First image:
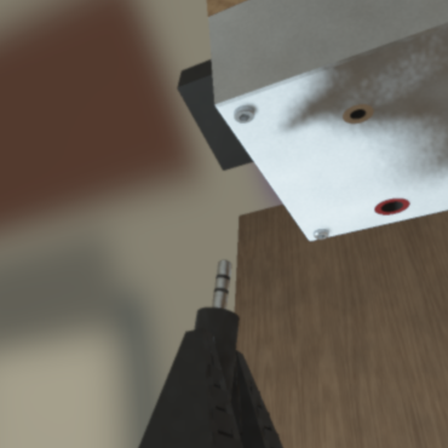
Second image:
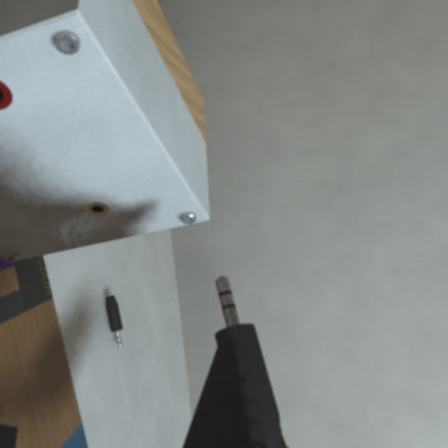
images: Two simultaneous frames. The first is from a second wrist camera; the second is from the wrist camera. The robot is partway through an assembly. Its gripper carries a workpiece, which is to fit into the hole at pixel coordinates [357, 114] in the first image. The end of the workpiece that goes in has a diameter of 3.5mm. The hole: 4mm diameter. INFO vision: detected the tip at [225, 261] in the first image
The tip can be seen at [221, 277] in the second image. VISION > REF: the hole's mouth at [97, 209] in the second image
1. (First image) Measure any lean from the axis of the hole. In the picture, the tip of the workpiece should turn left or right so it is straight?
left
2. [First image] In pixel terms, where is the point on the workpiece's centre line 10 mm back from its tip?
[220, 299]
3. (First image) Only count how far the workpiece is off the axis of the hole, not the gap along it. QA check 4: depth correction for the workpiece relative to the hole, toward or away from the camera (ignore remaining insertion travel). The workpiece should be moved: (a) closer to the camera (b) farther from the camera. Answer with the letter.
a
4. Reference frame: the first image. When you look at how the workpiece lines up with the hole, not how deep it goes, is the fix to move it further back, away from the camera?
No
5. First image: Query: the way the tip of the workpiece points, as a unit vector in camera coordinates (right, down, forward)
[0.18, -0.79, 0.58]
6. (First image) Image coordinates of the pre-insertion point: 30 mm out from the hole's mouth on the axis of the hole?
[386, 217]
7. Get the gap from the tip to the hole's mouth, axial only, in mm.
31.5
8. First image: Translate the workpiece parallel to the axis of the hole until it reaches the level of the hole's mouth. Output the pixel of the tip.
[217, 159]
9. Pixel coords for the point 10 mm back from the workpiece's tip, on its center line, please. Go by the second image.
[230, 315]
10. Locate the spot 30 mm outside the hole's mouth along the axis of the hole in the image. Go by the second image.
[88, 298]
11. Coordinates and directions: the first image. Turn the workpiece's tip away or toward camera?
toward
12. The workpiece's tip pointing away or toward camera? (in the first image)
away
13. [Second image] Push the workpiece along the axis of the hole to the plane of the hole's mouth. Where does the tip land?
[215, 180]
